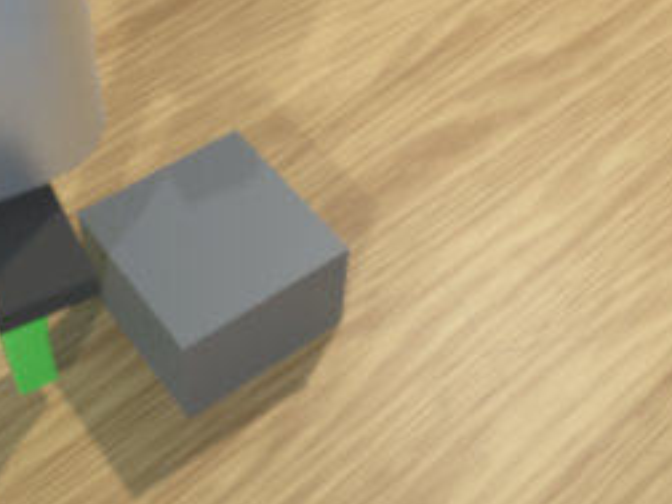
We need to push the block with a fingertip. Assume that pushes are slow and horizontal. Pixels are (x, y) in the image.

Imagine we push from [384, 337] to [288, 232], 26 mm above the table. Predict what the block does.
It slides, and turns counterclockwise by about 30° (seen from above).
